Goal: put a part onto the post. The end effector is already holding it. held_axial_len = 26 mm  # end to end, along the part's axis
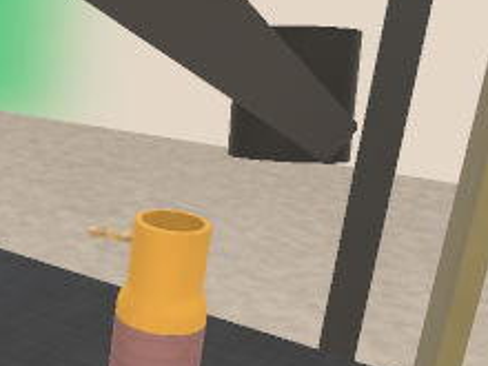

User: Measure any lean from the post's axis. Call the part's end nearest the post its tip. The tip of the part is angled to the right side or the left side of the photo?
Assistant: It is angled to the right side.

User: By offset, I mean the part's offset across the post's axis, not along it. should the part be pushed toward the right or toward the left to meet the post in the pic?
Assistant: toward the left

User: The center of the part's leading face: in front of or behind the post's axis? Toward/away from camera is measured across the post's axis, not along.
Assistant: in front

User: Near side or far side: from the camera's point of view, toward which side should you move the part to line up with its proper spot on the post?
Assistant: Far side

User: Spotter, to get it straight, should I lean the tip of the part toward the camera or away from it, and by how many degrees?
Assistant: Away from the camera, 10°
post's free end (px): [173, 221]
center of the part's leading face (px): [287, 158]
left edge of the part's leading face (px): [227, 155]
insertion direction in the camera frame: [-0.08, 0.93, 0.36]
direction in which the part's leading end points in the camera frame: [-0.04, 0.98, 0.19]
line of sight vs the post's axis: 72°
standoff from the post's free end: 23 mm
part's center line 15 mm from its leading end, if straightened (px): [300, 85]
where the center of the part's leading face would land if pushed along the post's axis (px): [269, 262]
